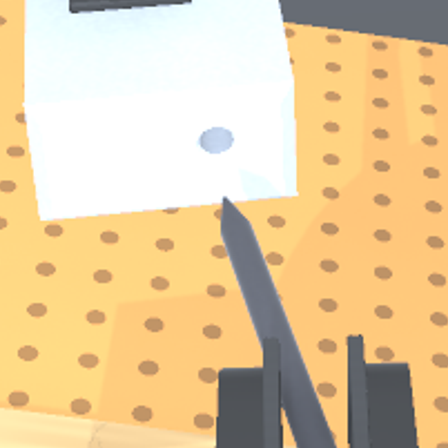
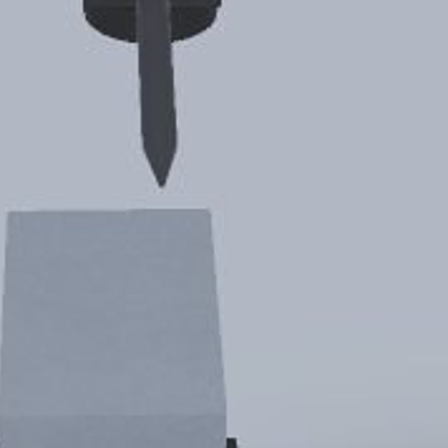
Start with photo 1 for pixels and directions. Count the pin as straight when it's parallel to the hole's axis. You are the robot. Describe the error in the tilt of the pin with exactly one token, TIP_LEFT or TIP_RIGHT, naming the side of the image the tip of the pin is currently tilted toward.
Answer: TIP_LEFT
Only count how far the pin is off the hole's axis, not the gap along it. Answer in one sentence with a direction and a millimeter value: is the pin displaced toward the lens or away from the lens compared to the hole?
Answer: It is displaced 3 mm toward the lens.
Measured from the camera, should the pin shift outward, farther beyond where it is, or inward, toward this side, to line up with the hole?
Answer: Outward
